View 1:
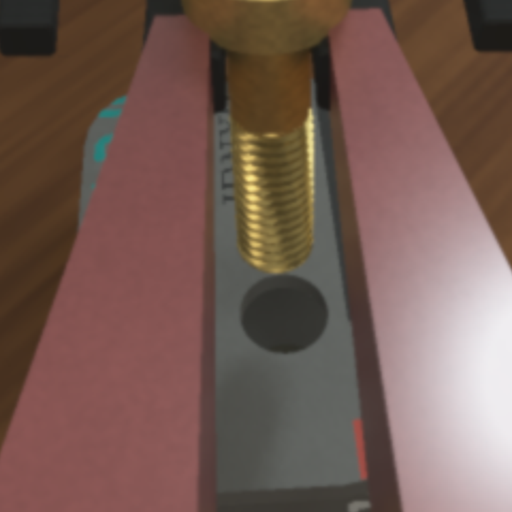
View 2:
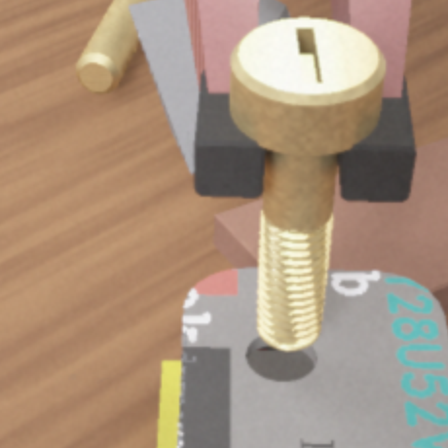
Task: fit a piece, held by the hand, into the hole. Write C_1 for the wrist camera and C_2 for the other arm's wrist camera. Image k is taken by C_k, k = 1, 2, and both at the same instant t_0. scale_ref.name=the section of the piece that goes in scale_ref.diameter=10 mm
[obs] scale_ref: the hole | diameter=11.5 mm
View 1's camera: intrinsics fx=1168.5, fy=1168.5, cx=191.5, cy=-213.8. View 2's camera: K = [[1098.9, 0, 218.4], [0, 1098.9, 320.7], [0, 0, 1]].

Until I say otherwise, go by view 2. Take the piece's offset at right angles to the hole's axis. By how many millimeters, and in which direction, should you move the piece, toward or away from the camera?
3.4 mm away from the camera

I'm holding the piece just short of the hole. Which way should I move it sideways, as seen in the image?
Left.

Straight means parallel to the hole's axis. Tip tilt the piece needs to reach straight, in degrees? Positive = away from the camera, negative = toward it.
-3°
